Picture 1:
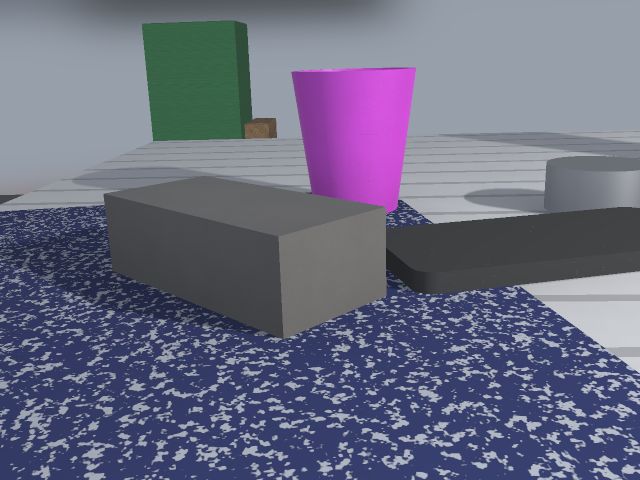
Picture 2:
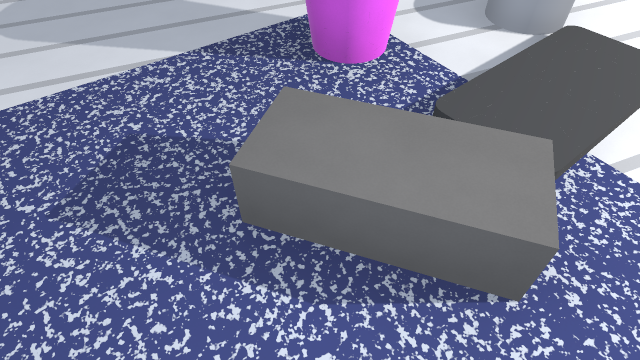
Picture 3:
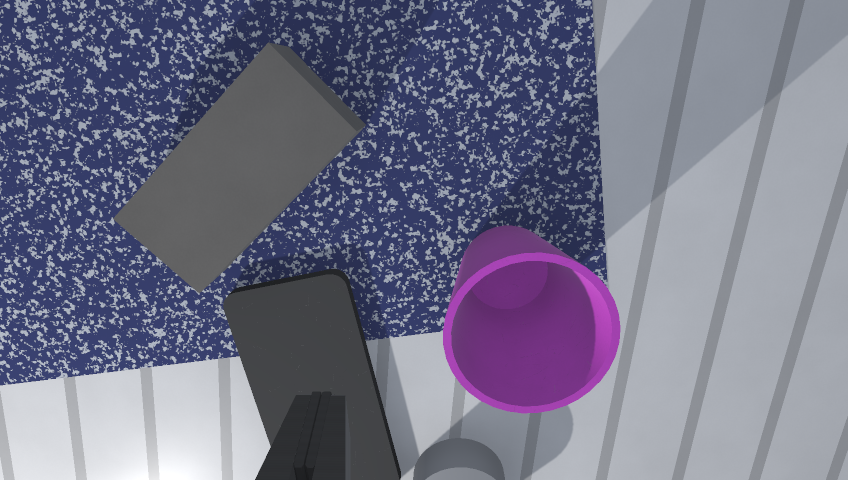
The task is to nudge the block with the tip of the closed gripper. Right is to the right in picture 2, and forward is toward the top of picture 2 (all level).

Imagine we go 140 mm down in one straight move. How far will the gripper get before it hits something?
All the way
